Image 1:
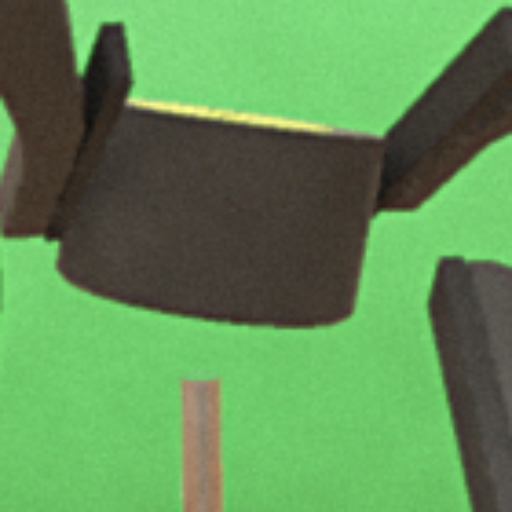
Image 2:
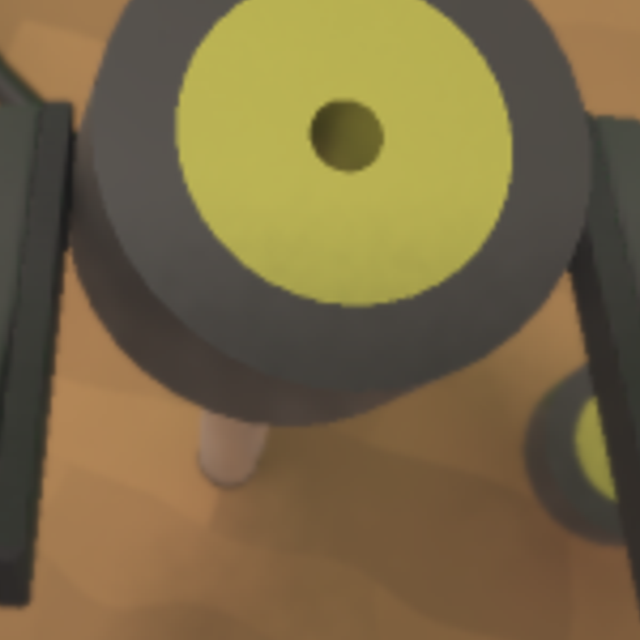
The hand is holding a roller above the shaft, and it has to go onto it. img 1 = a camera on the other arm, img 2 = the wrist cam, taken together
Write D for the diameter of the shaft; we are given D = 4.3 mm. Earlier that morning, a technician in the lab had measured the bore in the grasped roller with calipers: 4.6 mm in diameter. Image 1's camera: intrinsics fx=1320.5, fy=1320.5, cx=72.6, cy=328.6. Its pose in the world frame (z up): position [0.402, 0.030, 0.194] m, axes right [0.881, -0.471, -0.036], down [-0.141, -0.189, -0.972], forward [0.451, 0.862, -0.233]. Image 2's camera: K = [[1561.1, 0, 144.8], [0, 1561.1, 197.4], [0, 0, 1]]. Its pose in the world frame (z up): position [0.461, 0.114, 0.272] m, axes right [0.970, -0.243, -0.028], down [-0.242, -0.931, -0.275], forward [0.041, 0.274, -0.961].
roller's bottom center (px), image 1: (202, 293)
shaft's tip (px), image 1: (200, 375)
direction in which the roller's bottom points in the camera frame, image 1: [-0.13, 0.97, 0.21]
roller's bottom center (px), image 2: (278, 211)
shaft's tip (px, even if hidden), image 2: (273, 227)
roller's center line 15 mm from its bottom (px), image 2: (332, 150)
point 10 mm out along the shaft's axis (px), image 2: (280, 191)
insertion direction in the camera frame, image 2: [0.03, 0.28, 0.96]
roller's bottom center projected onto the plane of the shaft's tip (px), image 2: (272, 242)
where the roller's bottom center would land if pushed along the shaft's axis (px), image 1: (203, 378)
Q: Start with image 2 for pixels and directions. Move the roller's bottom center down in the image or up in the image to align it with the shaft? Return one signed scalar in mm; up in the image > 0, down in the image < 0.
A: 1
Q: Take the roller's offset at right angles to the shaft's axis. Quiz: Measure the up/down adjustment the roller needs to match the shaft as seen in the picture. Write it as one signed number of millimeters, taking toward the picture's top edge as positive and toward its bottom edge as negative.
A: +1 mm
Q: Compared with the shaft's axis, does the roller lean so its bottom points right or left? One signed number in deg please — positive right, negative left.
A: -10
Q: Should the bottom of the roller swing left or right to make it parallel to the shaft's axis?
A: right
